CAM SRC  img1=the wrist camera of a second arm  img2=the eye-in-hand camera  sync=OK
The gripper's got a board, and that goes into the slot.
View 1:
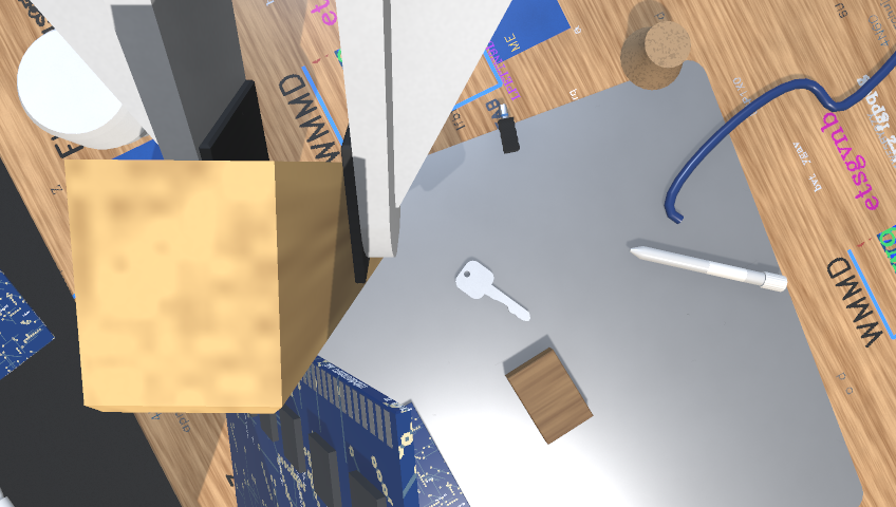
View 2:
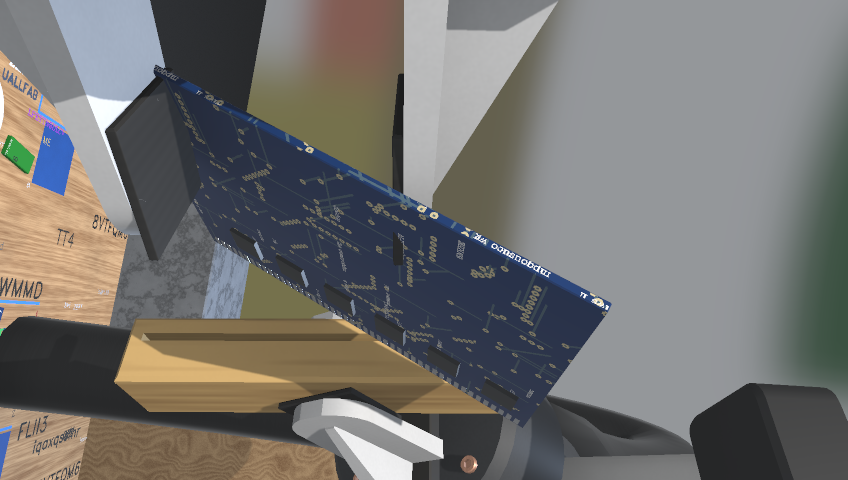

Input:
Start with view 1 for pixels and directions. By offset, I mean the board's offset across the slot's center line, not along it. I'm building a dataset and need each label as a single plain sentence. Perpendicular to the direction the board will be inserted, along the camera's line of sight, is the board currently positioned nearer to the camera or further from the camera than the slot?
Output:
It is positioned nearer to the camera.

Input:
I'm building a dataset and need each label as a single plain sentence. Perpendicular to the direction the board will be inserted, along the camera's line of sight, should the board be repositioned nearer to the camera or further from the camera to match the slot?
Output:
It should be repositioned further from the camera.

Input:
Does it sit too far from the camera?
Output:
No.

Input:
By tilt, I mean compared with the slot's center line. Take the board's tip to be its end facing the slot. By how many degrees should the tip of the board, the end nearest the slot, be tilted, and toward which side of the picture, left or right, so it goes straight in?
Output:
4° to the right

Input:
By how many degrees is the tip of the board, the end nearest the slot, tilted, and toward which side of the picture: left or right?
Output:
4° to the left

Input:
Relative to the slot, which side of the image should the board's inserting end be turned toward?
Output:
Right

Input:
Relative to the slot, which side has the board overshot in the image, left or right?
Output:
Left

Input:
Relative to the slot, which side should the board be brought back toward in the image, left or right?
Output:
Right

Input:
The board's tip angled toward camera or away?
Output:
away
